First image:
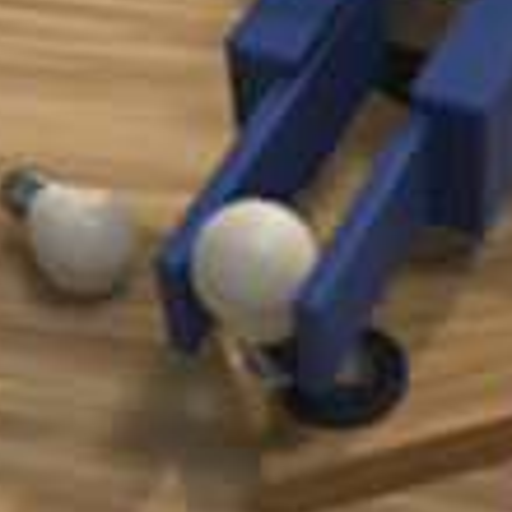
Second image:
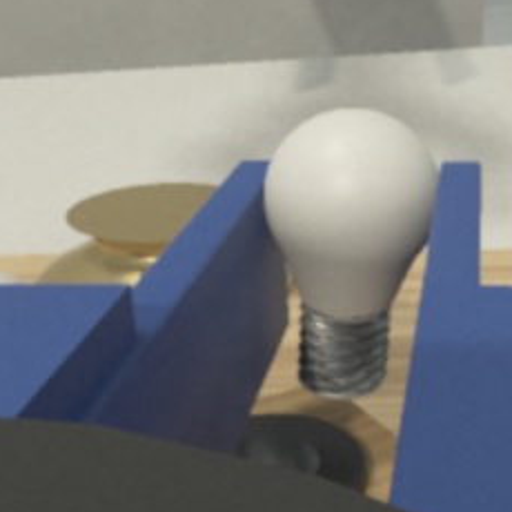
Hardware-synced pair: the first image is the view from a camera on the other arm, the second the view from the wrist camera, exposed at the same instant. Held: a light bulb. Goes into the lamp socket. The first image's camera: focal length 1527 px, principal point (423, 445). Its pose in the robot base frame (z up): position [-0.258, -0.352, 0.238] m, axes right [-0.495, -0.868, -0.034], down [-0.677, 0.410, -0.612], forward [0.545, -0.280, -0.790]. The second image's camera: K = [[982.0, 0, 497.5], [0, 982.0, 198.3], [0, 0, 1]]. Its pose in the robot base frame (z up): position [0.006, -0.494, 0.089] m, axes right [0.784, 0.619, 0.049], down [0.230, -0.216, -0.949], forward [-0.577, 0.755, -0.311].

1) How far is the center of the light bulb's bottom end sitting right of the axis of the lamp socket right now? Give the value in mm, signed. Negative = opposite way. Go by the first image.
-11.5
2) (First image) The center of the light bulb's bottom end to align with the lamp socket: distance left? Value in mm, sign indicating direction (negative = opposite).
-11.5
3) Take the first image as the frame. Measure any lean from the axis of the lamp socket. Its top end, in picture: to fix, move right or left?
right
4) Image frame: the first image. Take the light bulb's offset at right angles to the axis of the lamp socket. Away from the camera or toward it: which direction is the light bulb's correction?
Away from the camera.
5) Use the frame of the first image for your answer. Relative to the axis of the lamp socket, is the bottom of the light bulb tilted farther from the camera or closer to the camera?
Closer
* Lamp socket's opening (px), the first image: (341, 369)
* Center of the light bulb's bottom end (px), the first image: (278, 362)
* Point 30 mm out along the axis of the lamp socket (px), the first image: (328, 259)
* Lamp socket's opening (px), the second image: (265, 464)
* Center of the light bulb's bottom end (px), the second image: (341, 379)
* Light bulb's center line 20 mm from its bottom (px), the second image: (351, 238)
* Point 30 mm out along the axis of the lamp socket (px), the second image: (258, 241)
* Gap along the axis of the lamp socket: 7.8 mm
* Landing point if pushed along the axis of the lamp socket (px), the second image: (341, 430)
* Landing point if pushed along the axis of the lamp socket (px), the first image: (282, 389)
